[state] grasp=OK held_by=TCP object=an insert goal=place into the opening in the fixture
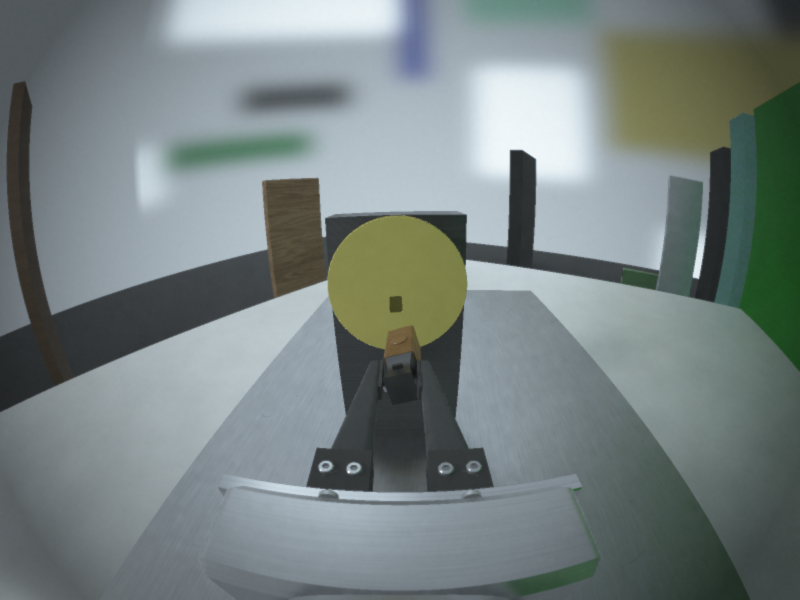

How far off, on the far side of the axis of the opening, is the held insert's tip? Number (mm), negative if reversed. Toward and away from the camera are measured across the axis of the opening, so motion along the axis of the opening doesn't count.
9
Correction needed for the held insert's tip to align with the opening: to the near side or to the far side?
near side
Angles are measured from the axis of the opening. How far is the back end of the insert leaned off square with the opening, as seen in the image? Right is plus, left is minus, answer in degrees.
-2.0°
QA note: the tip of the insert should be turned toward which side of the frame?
Left
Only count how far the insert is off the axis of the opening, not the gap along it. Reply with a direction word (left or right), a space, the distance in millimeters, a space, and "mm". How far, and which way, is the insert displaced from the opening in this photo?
right 5 mm
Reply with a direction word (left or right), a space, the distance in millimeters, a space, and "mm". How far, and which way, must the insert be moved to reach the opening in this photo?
left 5 mm
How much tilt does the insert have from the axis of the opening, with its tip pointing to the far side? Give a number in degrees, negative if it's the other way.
-1.4
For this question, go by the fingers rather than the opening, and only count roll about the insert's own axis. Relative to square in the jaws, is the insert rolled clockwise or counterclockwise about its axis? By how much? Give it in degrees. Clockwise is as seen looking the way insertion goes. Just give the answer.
16.7° counterclockwise
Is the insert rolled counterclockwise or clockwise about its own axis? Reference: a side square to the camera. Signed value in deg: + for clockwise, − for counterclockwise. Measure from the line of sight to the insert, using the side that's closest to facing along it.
-18.9
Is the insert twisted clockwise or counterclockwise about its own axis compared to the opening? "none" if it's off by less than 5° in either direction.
counterclockwise
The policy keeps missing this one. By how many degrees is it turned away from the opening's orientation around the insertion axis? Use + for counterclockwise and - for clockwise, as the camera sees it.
15.4°
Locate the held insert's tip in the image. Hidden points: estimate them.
(404, 334)
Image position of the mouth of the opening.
(395, 304)
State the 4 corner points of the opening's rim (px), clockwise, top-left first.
(389, 296), (402, 296), (402, 312), (389, 313)
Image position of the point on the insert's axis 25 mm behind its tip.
(403, 358)
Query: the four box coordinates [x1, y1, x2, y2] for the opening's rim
[389, 296, 402, 313]
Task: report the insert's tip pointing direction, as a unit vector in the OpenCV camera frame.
[0.04, -0.36, 0.93]
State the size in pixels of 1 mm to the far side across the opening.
1.5
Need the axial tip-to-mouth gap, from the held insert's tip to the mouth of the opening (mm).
23
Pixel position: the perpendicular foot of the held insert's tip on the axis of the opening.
(395, 319)
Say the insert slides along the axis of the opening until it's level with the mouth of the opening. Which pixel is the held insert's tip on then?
(404, 318)
